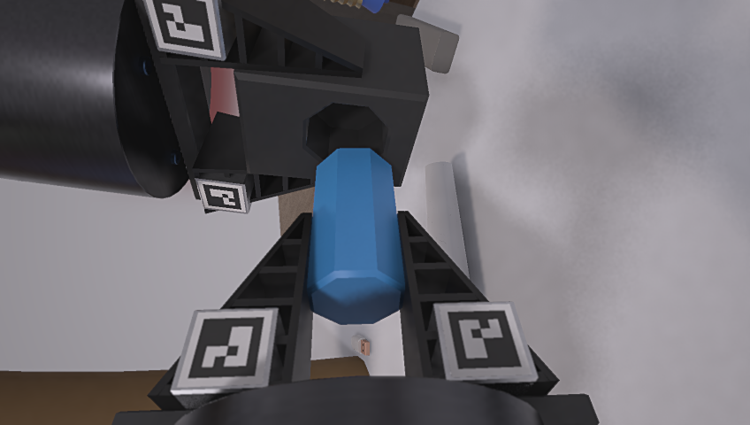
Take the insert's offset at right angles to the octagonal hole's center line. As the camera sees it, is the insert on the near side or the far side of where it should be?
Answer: the far side
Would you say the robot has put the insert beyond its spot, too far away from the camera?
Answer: Yes
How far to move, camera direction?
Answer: 14.4 mm toward the camera.
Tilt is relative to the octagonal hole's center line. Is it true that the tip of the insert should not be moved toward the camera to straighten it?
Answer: No
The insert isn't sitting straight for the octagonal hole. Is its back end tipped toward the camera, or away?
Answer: Toward
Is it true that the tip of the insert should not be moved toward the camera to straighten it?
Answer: No
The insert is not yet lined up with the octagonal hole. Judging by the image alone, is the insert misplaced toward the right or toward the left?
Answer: Toward the right
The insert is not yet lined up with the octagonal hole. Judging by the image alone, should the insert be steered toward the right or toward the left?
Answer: Toward the left
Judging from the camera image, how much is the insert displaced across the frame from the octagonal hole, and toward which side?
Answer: 2.8 mm toward the right
